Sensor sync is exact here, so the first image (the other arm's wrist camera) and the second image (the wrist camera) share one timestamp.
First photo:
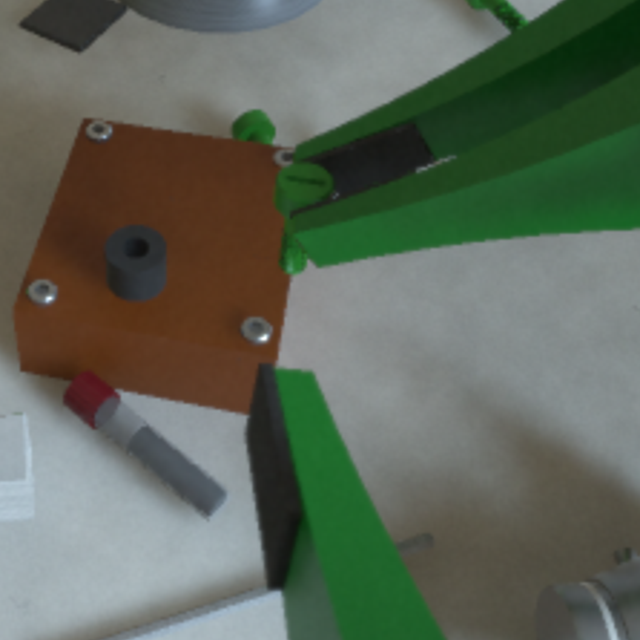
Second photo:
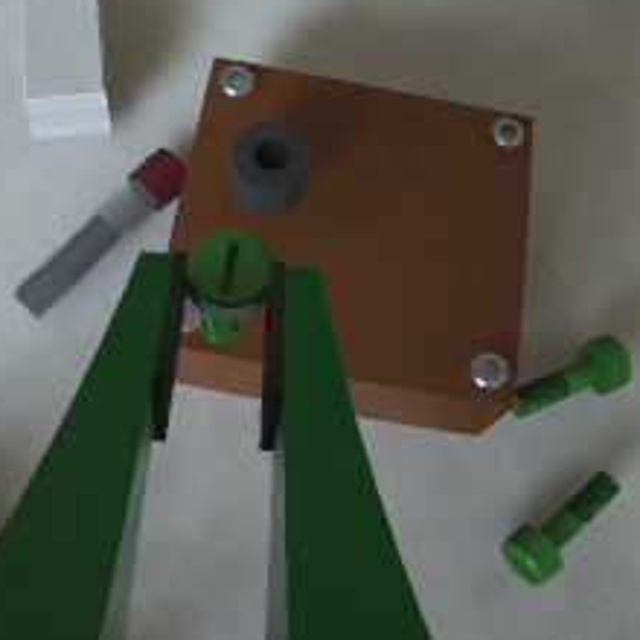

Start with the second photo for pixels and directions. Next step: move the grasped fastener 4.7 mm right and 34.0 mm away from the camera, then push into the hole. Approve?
Yes. It's already straight, so go ahead.
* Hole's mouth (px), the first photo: (135, 247)
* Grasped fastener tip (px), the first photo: (292, 264)
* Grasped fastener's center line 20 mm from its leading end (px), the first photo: (302, 197)
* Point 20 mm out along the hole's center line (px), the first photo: (135, 184)
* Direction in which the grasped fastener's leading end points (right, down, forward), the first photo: [0.03, 0.69, 0.72]
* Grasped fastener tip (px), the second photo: (220, 324)
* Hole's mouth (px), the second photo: (271, 154)
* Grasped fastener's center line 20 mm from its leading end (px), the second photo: (227, 278)
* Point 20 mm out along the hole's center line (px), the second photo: (280, 94)
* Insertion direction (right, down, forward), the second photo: [-0.06, 0.48, 0.87]
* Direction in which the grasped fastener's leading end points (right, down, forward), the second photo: [-0.09, 0.48, 0.87]
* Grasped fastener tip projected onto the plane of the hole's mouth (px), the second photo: (219, 336)
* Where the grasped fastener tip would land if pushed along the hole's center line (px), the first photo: (289, 282)

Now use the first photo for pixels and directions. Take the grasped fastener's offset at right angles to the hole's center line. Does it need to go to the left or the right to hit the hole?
left

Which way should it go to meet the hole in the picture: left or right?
Left

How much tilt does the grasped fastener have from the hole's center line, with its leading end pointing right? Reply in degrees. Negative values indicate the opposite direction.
0

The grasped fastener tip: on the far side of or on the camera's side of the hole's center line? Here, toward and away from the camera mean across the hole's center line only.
Camera's side
